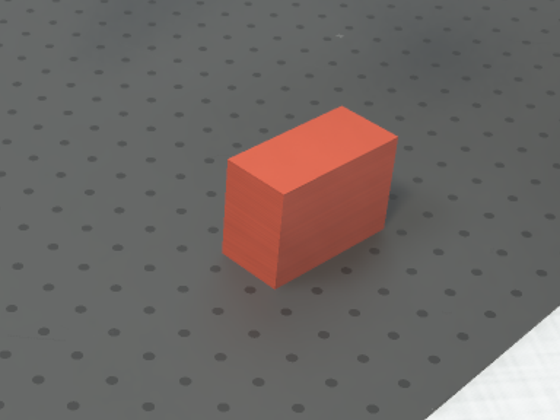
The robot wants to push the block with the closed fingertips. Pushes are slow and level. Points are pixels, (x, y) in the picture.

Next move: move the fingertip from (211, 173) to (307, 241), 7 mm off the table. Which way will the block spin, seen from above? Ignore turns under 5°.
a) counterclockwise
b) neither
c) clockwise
a
